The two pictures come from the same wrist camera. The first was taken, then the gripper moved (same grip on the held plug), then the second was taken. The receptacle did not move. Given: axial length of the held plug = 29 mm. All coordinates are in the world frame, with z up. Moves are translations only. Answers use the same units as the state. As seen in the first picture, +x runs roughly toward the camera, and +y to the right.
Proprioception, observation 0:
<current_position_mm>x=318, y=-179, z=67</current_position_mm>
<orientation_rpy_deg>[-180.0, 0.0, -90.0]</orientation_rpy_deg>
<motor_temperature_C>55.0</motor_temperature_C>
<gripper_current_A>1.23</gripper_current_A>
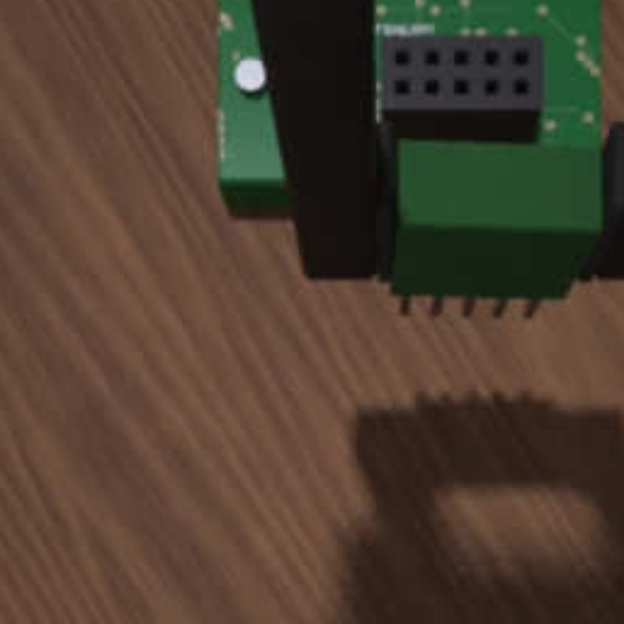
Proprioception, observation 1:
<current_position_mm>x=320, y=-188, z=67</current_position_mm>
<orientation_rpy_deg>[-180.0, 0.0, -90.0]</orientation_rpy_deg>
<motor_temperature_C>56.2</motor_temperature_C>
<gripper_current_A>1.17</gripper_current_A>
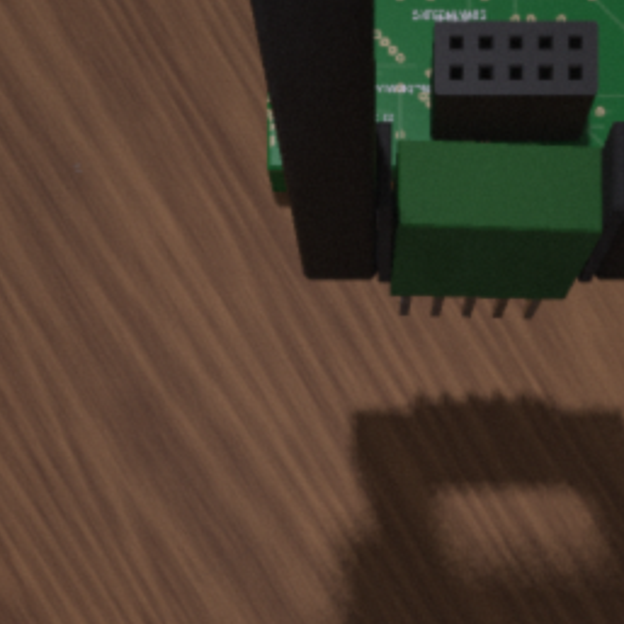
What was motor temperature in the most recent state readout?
56.2 C
